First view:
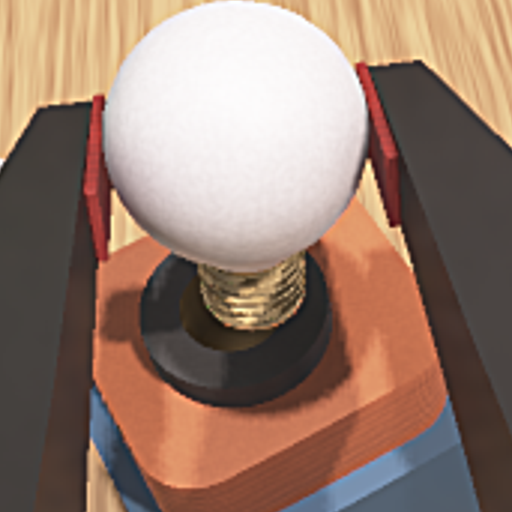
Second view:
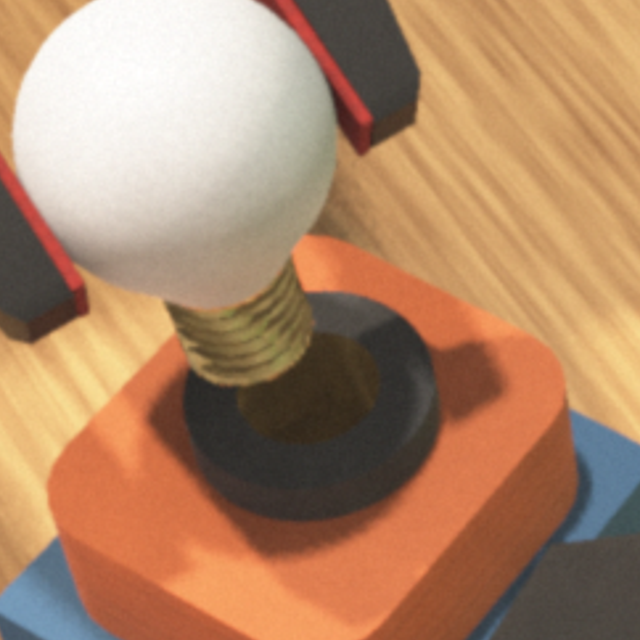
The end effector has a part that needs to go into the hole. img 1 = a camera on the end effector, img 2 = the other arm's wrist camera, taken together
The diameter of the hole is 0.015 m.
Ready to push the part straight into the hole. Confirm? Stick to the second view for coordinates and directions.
No. Swing the part's tail end 4° right, pivoting on its bottom. Move the part 4.7 mm right and 1.9 mm closer to the camera. Then slide it straight in.
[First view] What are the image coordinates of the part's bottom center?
[254, 288]
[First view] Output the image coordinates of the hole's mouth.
[232, 304]
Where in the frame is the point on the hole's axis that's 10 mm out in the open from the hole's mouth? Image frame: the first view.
[221, 264]
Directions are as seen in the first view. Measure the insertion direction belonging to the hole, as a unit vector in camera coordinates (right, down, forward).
[0.20, 0.71, 0.68]
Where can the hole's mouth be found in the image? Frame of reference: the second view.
[308, 387]
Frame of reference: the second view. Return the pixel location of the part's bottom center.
[248, 334]
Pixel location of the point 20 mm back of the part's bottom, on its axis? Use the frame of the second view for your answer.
[204, 215]
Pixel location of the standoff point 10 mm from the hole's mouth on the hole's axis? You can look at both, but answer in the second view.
[295, 328]
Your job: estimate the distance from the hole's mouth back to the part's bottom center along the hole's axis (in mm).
8.3
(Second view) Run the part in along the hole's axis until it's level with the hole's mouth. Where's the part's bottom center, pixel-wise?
[261, 384]
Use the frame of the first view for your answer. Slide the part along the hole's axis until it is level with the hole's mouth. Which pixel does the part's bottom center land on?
[262, 320]
